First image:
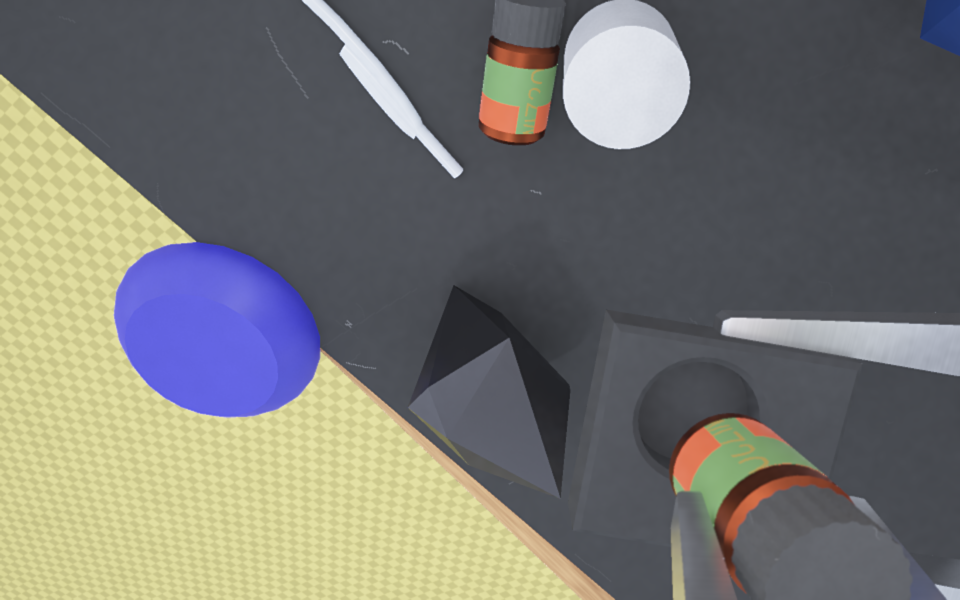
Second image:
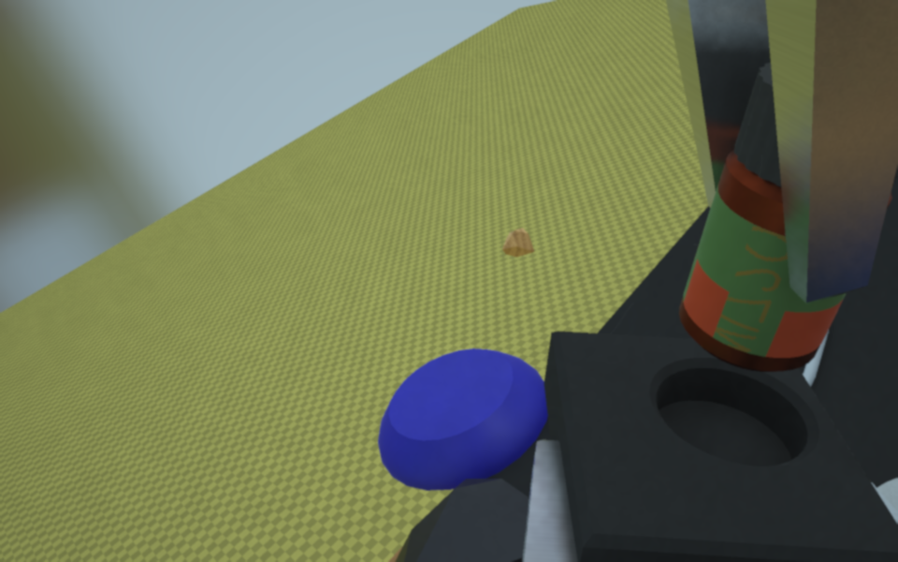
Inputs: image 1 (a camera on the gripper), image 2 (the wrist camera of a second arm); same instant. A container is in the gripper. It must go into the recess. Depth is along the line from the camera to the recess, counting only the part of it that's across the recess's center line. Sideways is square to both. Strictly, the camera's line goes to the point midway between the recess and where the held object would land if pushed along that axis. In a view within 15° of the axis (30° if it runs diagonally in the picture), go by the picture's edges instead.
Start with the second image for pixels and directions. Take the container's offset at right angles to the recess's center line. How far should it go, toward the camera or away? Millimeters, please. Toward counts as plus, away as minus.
-1.6 mm
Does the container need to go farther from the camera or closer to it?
Farther from the camera, by 1.6 mm.
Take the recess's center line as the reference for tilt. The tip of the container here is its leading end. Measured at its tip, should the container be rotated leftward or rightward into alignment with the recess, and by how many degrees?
Rightward, 3°
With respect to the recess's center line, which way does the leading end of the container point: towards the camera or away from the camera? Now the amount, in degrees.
away, 4°
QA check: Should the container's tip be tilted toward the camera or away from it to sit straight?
The tip should be tilted 4° toward the camera.
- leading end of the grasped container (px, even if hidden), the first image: [721, 463]
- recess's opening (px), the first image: [700, 422]
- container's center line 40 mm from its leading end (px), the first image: [819, 571]
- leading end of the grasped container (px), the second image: [743, 334]
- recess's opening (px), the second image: [731, 406]
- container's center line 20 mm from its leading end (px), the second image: [781, 239]
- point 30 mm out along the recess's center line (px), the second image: [777, 270]
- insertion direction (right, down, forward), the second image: [-0.04, 0.86, 0.51]
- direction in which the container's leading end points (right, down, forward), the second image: [-0.05, 0.81, 0.59]
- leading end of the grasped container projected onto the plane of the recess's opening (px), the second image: [719, 407]
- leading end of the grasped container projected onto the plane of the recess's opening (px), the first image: [700, 432]
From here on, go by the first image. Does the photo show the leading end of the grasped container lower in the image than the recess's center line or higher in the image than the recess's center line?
lower
